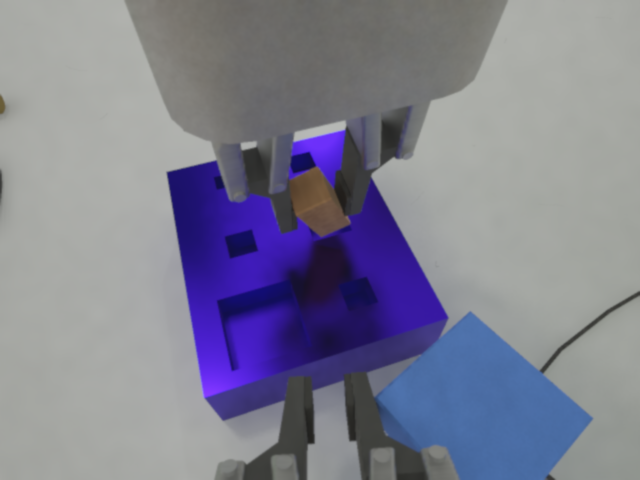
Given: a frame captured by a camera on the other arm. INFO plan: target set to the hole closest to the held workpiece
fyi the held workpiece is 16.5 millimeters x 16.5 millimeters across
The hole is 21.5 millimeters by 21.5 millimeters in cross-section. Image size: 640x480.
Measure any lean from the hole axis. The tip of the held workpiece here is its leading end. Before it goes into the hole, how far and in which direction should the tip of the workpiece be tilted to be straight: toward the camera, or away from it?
23.3° toward the camera
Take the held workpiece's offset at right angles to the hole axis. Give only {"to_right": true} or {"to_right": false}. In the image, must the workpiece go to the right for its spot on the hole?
{"to_right": false}
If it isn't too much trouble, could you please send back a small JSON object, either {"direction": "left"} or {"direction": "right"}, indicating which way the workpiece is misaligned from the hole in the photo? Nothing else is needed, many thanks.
{"direction": "right"}
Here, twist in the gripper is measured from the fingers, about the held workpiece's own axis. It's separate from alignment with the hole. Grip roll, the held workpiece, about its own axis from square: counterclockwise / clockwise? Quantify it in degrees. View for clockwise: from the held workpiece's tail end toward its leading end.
3.2° counterclockwise
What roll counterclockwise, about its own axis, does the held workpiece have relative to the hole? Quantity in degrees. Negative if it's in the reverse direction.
0.0
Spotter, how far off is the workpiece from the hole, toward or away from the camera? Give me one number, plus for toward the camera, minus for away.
+5.8 mm
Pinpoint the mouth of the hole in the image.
(326, 220)
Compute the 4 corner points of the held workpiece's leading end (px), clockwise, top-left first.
(312, 210), (338, 198), (349, 223), (322, 235)
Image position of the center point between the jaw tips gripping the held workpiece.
(316, 209)
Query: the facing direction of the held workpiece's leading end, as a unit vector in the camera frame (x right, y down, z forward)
[0.26, 0.21, 0.94]
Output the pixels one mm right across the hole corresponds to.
1.8
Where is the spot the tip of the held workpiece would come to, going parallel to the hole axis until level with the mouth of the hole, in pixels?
(330, 229)
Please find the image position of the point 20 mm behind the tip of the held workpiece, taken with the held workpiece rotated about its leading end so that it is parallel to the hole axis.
(330, 190)
